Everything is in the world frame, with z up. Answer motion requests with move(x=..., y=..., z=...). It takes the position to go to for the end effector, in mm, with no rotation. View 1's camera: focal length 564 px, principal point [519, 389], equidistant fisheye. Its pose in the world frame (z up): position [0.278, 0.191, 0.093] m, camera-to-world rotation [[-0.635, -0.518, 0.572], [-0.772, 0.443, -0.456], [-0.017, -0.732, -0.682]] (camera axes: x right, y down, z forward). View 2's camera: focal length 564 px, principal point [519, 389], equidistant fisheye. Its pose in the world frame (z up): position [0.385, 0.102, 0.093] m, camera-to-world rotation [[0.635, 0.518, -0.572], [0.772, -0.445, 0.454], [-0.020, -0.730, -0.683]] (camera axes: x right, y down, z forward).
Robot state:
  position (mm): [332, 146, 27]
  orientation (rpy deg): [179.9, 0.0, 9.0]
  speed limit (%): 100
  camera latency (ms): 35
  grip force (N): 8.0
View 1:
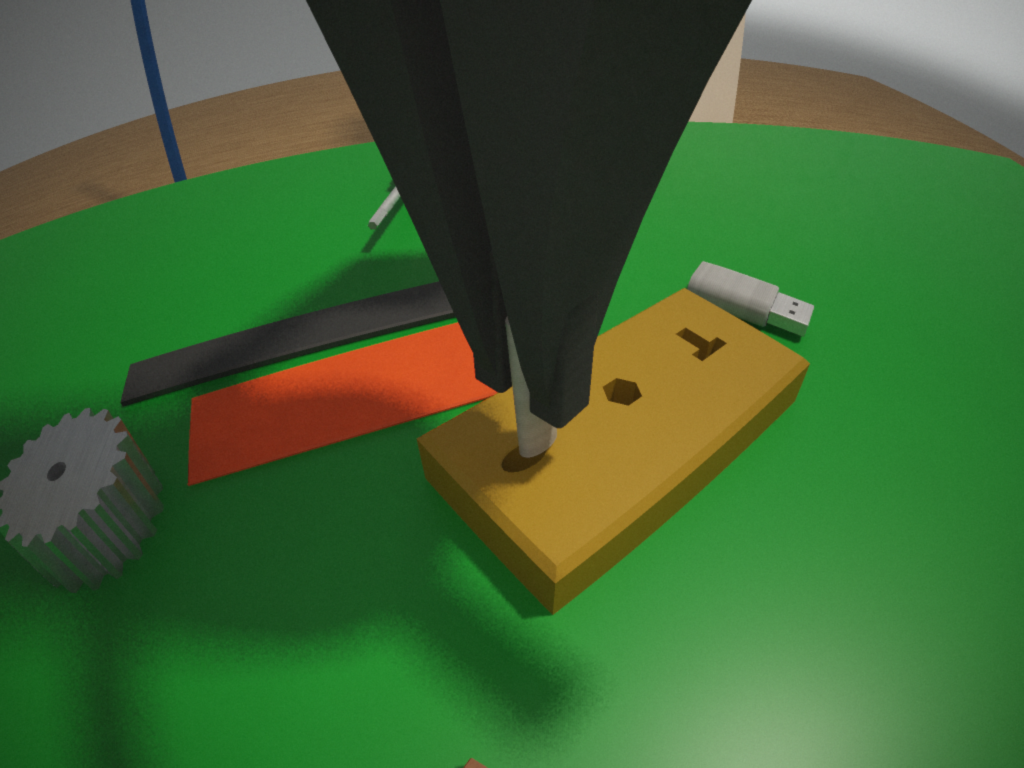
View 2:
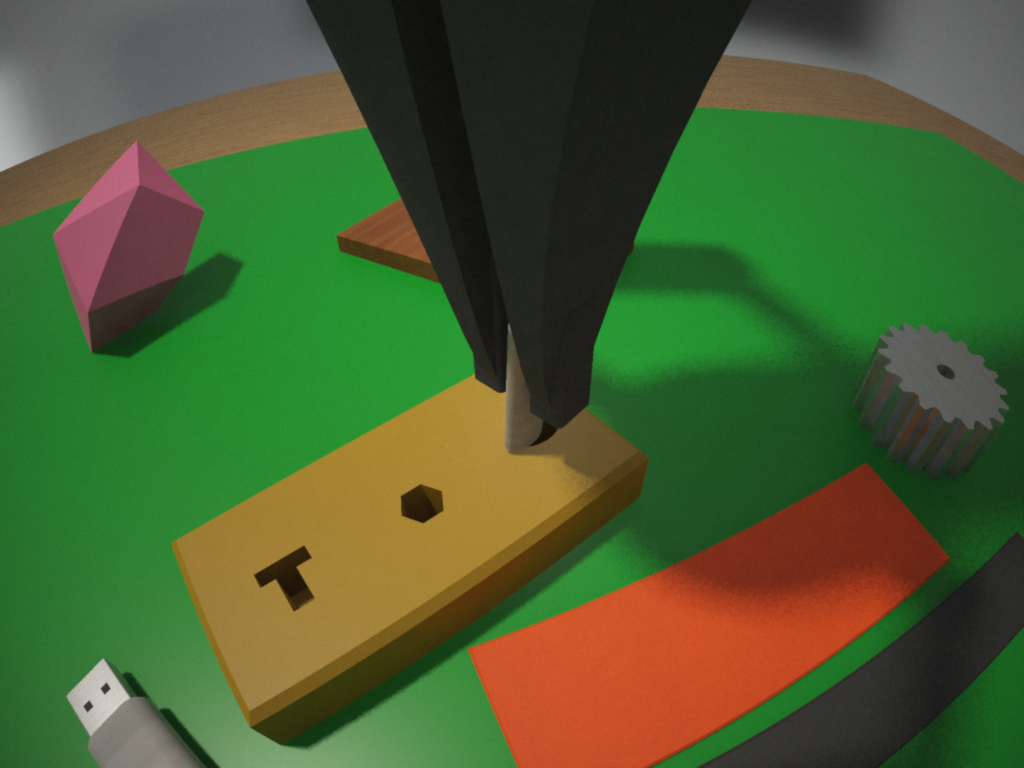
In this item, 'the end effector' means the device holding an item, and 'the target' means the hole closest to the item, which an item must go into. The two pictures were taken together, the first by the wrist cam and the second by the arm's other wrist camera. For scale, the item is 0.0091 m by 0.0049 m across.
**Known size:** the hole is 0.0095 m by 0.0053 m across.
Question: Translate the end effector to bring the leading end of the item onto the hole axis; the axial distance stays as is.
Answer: move(x=332, y=149, z=27)
